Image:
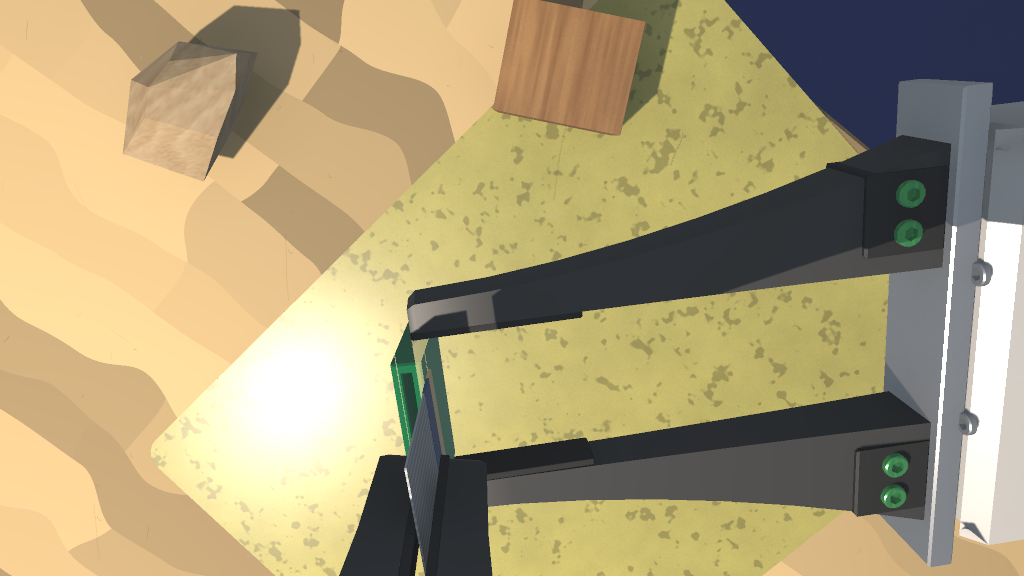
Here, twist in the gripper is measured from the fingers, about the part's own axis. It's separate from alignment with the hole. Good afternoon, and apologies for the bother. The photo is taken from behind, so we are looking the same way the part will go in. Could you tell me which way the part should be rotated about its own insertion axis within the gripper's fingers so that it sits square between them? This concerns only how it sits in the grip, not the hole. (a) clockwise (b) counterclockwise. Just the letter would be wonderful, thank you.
a

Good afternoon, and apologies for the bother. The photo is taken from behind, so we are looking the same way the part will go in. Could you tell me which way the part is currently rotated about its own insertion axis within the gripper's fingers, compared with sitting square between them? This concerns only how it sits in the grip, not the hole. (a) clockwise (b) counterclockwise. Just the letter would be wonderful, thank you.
b

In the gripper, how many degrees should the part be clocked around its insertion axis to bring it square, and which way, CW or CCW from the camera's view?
12° CW

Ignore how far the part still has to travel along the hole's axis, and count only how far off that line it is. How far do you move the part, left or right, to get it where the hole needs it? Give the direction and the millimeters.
4.0 mm left

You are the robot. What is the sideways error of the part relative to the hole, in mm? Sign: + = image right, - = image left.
+4.0 mm

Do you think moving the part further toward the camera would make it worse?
Yes

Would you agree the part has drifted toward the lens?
Yes

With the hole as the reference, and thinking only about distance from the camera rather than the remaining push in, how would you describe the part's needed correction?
Further from the camera
